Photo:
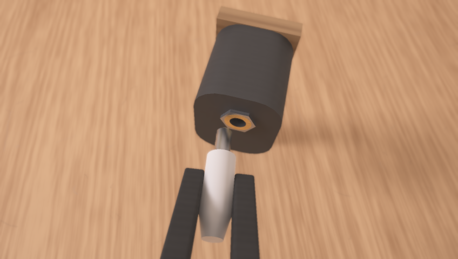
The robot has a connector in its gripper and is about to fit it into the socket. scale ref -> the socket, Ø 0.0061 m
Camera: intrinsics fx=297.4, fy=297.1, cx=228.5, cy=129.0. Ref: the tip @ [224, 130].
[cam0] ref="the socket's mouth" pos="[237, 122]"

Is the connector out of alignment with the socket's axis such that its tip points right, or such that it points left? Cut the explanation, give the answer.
left

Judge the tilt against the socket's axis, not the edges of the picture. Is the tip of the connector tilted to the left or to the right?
The tip is tilted to the left.

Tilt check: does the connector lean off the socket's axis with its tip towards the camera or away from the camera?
away

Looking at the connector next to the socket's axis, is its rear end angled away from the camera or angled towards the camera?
towards

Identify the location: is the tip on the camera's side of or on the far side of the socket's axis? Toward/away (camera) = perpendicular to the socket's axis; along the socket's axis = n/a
far side
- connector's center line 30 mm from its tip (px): [215, 211]
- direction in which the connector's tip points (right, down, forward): [0.08, -0.81, 0.58]
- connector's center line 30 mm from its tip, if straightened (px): [202, 212]
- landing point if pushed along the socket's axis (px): [226, 122]
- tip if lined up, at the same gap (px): [235, 131]
